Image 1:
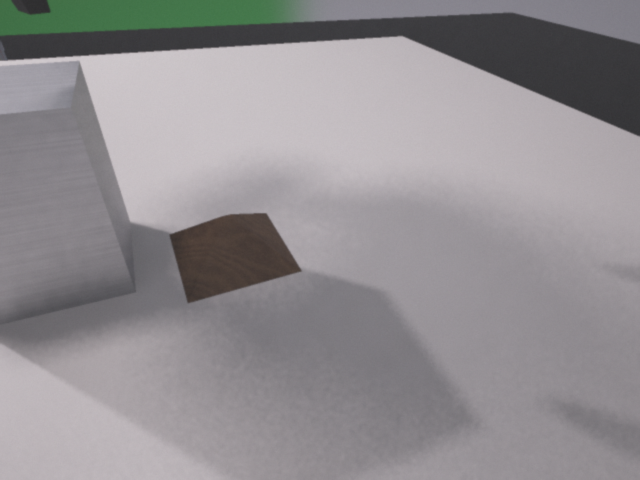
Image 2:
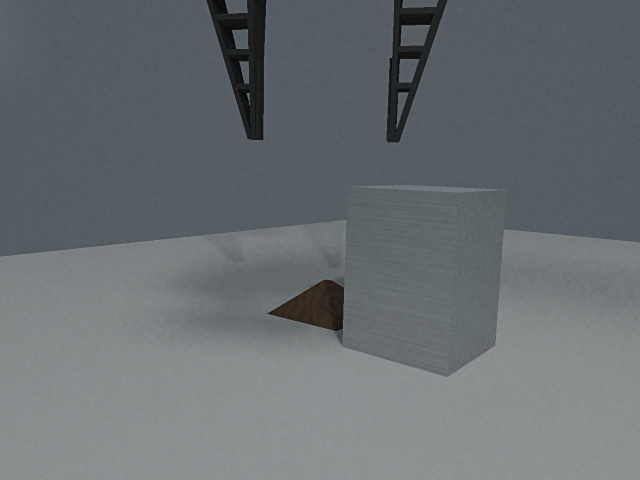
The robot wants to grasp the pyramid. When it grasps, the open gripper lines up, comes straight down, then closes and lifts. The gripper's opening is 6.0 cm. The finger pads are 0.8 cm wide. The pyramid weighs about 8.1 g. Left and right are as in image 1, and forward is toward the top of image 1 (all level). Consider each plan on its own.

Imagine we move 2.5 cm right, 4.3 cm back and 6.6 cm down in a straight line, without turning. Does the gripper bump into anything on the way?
Yes

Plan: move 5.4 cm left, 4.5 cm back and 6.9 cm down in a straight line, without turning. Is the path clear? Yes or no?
No

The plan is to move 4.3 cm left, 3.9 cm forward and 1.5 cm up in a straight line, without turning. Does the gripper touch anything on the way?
No
